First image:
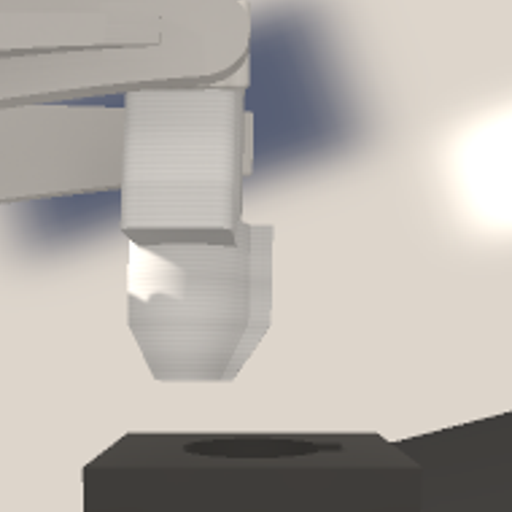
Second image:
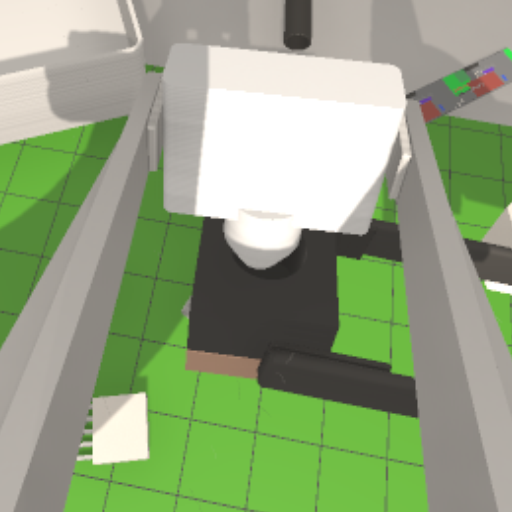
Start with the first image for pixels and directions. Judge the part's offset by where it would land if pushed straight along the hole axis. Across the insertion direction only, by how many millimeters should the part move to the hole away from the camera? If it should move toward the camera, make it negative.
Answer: -2.7 mm
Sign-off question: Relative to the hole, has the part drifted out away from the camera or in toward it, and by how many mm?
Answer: Out away from the camera, 2.7 mm
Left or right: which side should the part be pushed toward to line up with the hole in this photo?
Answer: right
